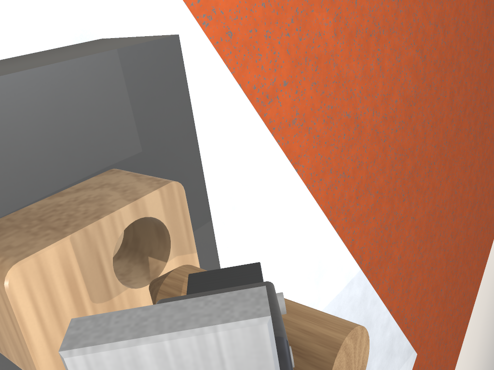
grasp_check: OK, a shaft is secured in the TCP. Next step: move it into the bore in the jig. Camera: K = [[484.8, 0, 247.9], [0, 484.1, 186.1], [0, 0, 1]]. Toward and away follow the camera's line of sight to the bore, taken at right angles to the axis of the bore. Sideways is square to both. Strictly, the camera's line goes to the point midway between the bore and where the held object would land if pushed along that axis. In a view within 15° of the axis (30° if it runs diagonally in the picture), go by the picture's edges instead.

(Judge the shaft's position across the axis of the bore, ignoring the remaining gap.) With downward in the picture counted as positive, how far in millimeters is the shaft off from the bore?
+9.4 mm
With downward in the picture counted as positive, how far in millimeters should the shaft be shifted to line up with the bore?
-9.4 mm
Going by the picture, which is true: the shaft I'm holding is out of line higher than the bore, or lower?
lower
